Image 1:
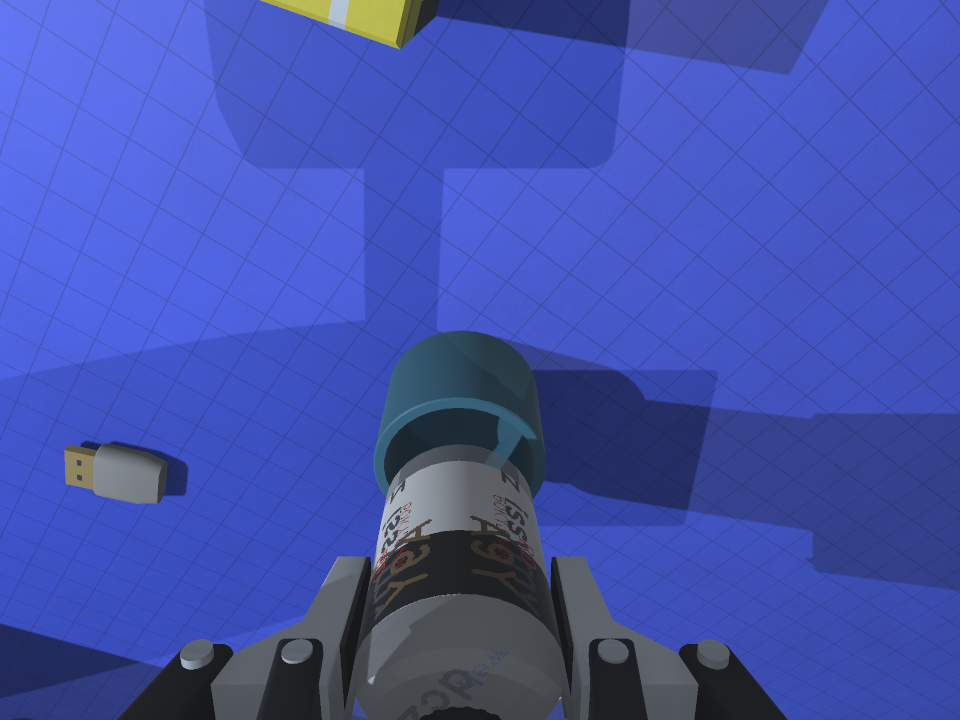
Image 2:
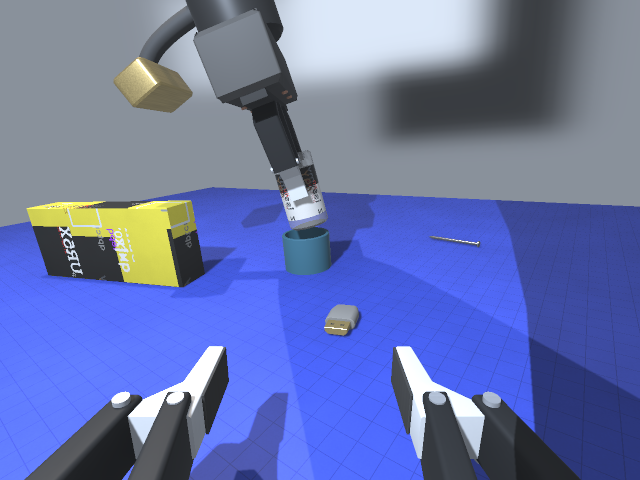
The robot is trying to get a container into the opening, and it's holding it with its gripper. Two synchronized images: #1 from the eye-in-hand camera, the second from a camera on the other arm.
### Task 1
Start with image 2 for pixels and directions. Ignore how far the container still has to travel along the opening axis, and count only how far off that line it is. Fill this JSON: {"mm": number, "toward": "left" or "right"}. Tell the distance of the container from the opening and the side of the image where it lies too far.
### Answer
{"mm": 4.5, "toward": "right"}
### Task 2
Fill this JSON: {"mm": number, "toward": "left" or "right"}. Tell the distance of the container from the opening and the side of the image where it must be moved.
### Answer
{"mm": 4.5, "toward": "left"}
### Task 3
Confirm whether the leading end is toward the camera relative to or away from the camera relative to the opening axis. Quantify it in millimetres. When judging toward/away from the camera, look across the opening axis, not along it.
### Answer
toward, 0.3 mm
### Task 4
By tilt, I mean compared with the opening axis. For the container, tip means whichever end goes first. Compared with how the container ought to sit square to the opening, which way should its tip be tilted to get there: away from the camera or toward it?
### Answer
Away from the camera
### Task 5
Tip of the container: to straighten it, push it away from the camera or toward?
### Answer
Away
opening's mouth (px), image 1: [459, 469]
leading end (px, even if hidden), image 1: [459, 504]
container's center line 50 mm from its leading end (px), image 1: [459, 676]
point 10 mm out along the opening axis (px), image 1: [458, 498]
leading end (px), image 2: [309, 224]
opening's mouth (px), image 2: [305, 233]
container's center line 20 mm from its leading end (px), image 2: [303, 203]
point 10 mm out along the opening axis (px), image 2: [304, 222]
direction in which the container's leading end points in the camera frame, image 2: [0.26, 0.93, 0.25]
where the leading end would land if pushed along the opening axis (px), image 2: [310, 232]
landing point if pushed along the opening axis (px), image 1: [460, 482]
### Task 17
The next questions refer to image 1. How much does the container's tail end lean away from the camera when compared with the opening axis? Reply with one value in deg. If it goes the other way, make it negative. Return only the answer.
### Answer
-10.8
